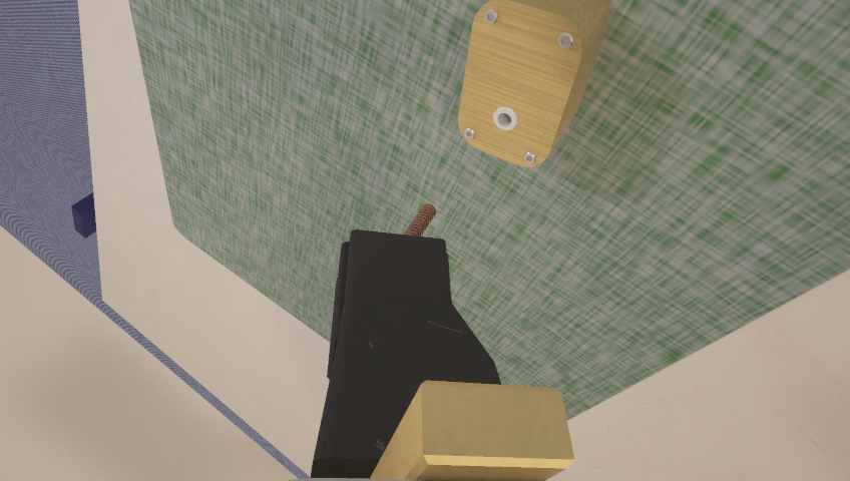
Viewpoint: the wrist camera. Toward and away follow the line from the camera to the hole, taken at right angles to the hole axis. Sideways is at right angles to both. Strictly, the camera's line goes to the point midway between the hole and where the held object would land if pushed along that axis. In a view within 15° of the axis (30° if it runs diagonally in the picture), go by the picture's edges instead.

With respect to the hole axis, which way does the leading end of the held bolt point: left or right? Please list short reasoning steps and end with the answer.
Leading end at (429, 209)
10 mm back along its center line: (412, 233)
If it were straight, that would be at (409, 233)
The difference has a component of 2.9 px right
At about 4.15 px/mm, that's 2.9 / 4.15 = 0.7 mm
Its tail end leans asin(0.7 / 10) = 4° that way, so its leading end points left
So: left
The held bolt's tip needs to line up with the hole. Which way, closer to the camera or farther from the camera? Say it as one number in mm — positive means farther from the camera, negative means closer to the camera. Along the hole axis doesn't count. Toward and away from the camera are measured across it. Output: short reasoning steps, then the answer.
Leading end at (429, 209), hole at (504, 119)
Gap along the axis ≈ 51.8 mm
Pushed straight in, it lands at (510, 113)
Its miss has a component of 8.4 px closer to the camera
Scale that way ≈ 2.64 px/mm
Offset = 8.4 / 2.64 = 3.2 mm
So: 3.2
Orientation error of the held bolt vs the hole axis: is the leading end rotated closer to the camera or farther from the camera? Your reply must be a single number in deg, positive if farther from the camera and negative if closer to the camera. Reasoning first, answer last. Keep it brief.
If it were straight, the held bolt would be seen about 49° from end-on
It's seen about 46° from end-on
Its tail end leans 49 - 46 = 3° closer to the camera, so its leading end points farther from the camera
So: 3
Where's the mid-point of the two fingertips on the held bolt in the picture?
(389, 271)
